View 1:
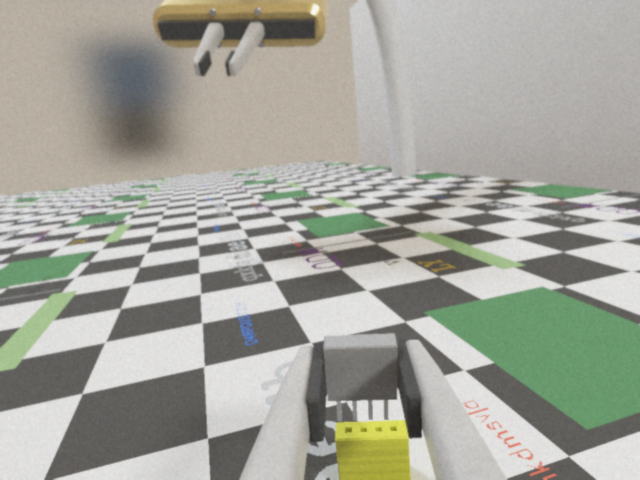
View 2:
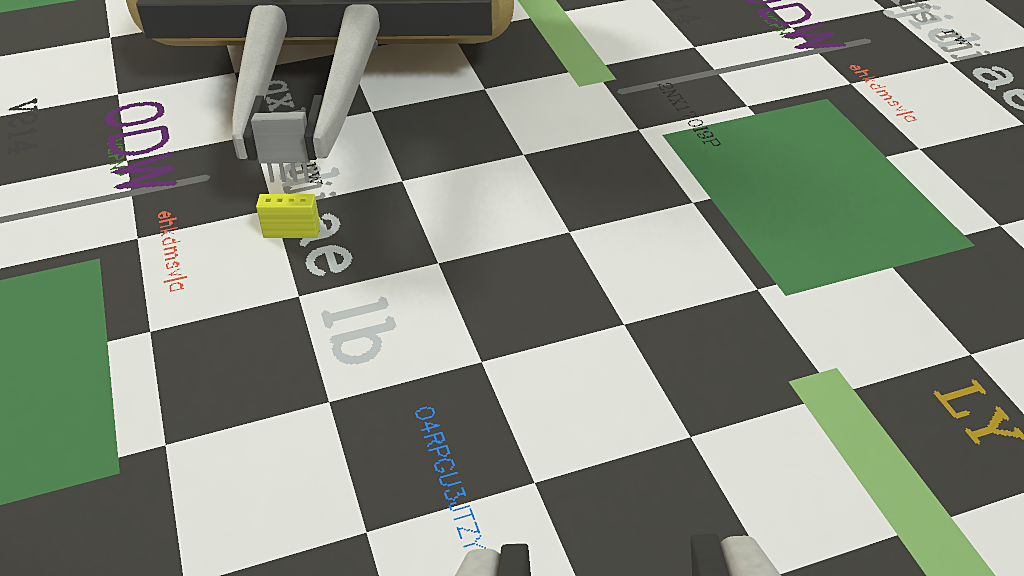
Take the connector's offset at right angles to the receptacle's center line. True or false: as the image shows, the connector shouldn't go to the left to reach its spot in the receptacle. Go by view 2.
False
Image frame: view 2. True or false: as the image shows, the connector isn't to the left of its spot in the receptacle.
True
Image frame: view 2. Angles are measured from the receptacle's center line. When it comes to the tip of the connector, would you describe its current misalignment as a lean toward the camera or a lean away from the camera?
Toward
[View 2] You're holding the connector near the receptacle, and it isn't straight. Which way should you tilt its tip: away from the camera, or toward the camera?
away
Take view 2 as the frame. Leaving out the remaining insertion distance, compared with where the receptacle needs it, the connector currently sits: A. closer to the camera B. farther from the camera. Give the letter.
B
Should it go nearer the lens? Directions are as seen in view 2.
Yes
